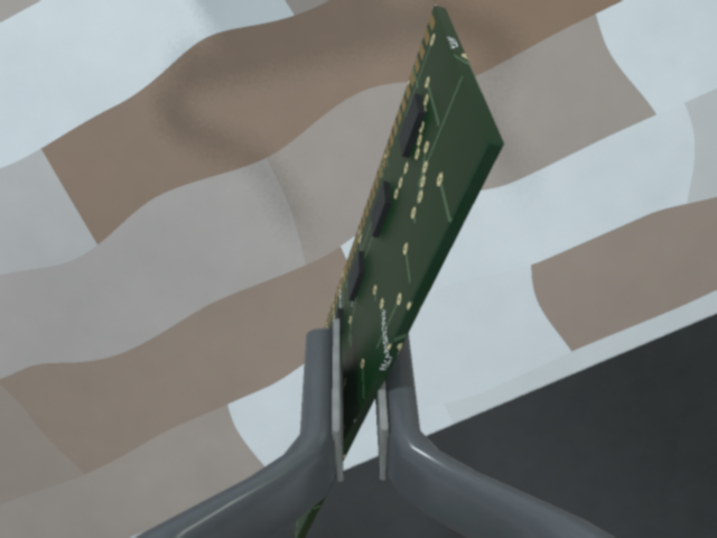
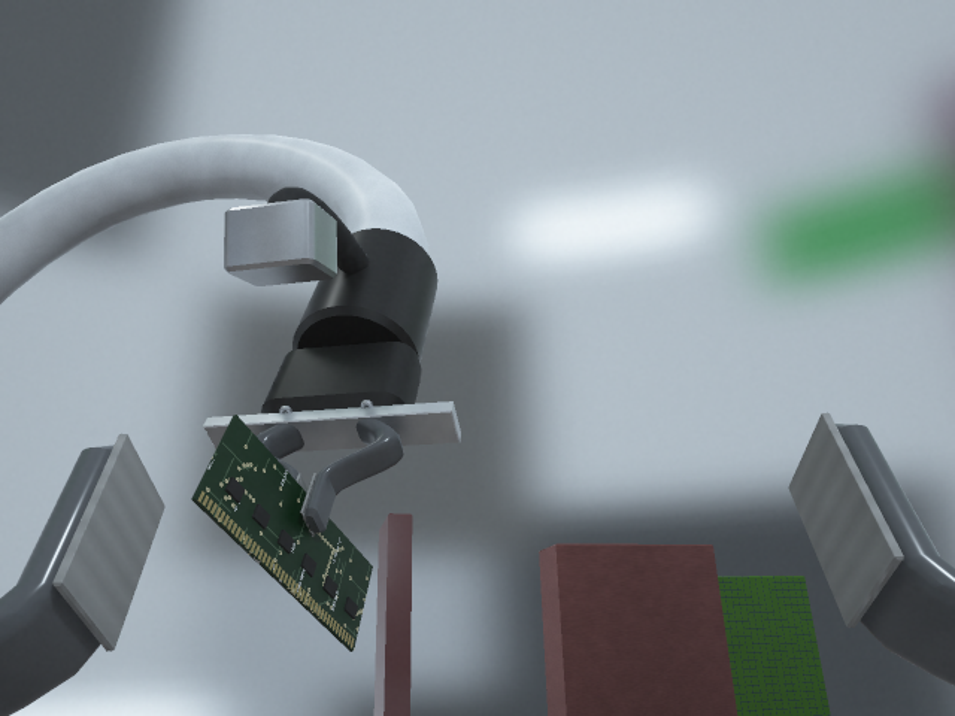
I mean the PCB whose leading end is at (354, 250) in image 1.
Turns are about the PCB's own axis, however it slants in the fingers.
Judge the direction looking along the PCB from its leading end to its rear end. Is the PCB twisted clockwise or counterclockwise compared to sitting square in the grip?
Counterclockwise
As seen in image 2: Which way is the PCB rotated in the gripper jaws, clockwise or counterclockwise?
Counterclockwise
